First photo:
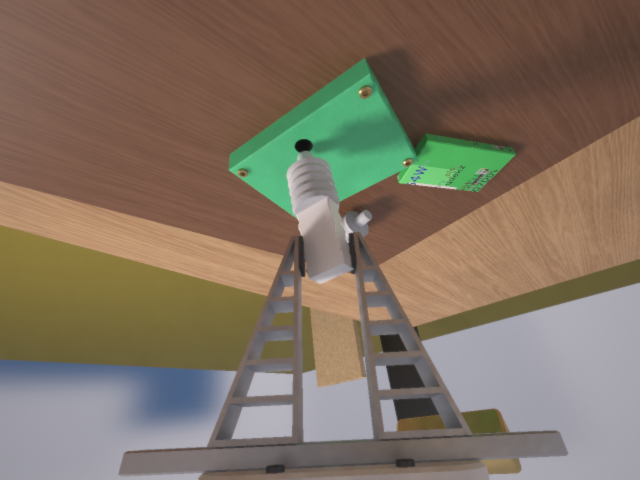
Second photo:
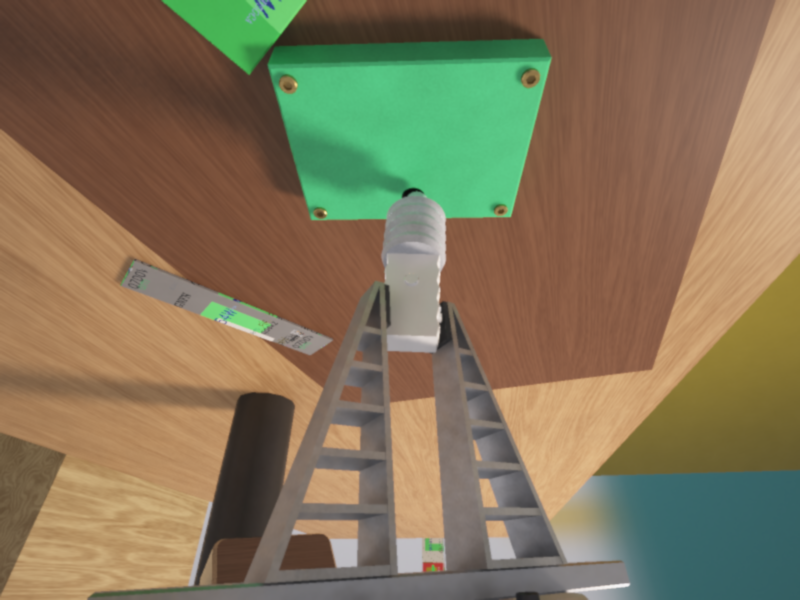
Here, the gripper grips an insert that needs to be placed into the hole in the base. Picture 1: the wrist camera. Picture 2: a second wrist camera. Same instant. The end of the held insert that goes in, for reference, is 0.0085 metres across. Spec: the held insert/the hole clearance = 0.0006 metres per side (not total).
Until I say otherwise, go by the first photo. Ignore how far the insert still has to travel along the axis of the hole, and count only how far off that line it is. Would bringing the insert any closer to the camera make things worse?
No
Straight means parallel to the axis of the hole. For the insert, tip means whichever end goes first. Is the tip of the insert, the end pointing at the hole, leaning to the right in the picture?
No
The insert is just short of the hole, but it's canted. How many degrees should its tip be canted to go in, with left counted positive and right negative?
-4°
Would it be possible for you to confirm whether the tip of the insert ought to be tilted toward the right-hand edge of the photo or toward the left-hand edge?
It ought to be tilted toward the right-hand edge.
